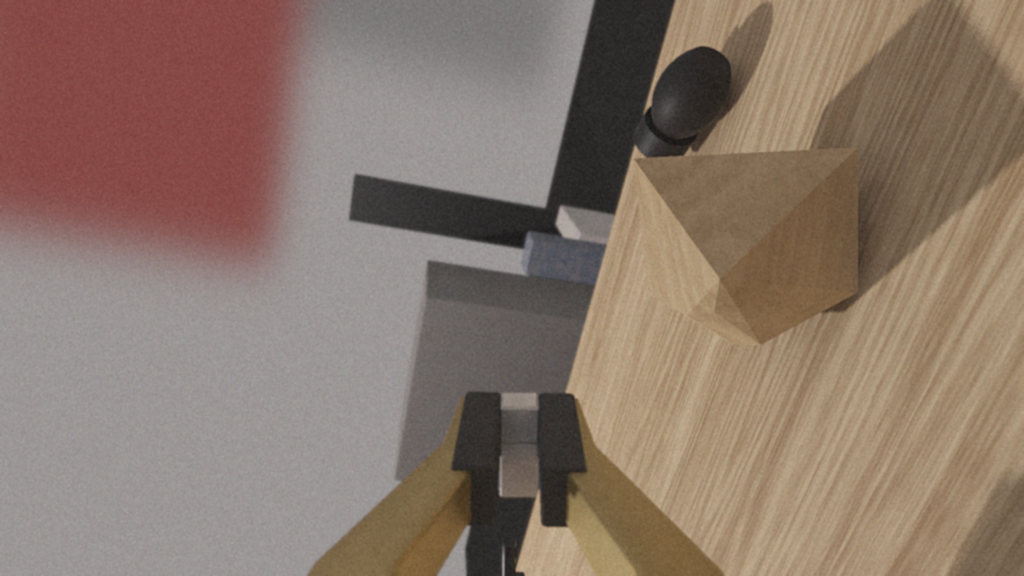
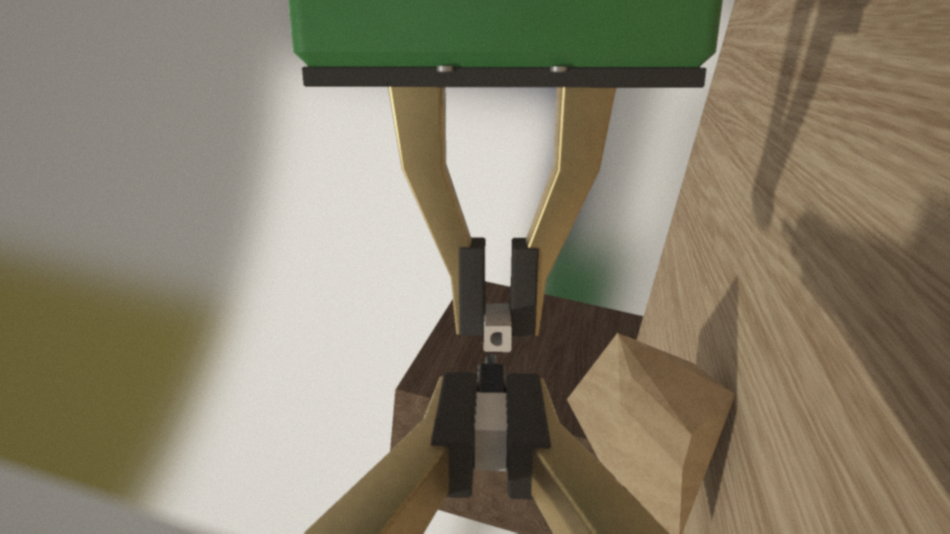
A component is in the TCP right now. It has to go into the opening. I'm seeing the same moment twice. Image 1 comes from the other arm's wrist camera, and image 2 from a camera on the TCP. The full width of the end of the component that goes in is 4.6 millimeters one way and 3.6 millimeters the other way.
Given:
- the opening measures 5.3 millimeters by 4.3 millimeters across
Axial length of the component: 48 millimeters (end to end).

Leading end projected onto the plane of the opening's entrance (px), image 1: [511, 485]
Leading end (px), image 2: [491, 360]
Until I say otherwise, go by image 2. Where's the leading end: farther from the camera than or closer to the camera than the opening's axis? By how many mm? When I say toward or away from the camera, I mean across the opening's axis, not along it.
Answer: Farther, 0.4 mm
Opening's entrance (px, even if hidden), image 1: [518, 486]
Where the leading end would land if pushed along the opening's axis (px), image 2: [492, 339]
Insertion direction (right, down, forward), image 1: [0.01, -0.97, -0.24]
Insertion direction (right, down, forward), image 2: [0.04, -0.26, 0.96]
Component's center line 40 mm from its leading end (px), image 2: [490, 432]
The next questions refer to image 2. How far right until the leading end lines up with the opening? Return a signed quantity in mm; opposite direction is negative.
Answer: 1.9
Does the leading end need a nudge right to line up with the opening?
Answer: Yes
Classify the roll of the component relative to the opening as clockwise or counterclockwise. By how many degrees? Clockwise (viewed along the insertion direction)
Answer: 0°
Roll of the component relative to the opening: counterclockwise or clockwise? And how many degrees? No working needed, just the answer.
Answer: 0°
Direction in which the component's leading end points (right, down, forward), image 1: [0.01, -0.97, -0.25]
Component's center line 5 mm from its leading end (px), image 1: [510, 558]
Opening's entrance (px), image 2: [497, 338]
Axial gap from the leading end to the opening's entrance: 16.3 mm
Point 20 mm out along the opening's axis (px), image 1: [517, 555]
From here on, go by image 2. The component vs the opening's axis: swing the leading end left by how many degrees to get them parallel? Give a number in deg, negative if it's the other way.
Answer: 0
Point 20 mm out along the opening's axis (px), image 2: [497, 364]
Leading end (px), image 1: [510, 541]
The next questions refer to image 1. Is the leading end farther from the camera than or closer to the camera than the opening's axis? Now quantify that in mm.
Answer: Farther, 0.4 mm
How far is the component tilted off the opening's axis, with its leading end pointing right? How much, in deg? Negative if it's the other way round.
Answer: 0
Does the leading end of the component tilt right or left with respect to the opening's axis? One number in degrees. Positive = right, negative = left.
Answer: 0
